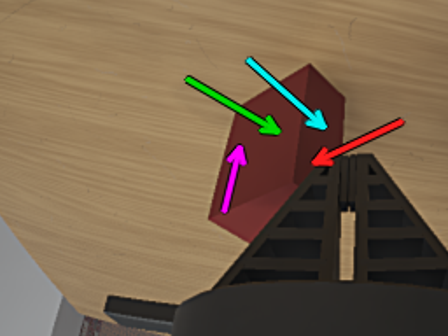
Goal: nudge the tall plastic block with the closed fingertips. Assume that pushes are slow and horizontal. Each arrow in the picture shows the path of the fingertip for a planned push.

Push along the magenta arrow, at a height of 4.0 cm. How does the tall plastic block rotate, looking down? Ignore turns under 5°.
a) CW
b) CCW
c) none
a
